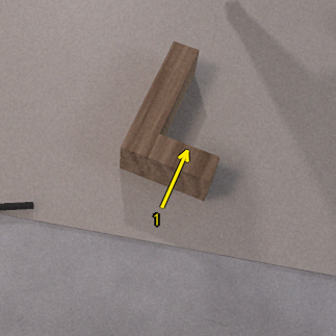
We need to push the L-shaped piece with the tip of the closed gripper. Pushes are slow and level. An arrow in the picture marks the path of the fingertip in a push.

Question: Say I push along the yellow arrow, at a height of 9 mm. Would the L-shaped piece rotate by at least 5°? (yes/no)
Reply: yes
